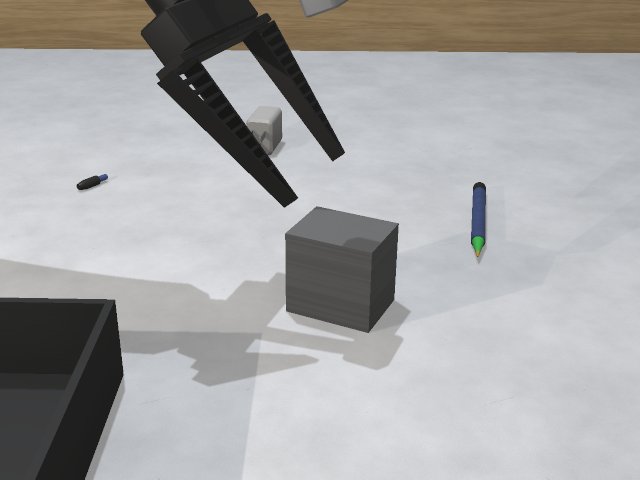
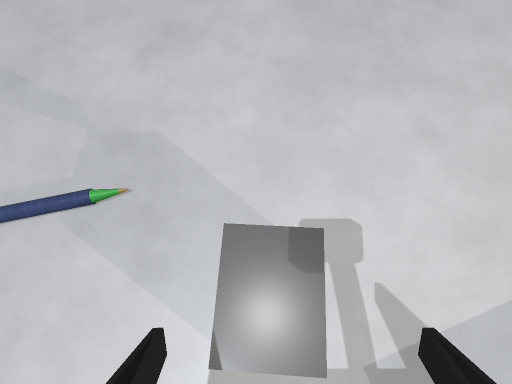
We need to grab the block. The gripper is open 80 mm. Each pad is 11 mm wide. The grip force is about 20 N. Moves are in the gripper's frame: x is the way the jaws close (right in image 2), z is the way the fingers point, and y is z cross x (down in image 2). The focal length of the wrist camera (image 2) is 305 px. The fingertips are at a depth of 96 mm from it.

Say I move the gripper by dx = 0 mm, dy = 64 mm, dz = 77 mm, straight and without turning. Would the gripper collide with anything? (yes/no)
yes

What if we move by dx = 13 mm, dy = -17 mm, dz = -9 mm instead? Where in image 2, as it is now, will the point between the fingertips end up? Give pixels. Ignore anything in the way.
[345, 314]

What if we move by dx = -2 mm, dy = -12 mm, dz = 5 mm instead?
[284, 299]

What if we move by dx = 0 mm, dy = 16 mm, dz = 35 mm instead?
[283, 310]

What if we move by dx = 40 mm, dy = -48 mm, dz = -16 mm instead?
[486, 218]

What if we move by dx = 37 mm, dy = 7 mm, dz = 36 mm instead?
[368, 290]

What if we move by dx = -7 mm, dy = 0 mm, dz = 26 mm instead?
[267, 291]

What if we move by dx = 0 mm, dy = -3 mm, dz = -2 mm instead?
[291, 338]
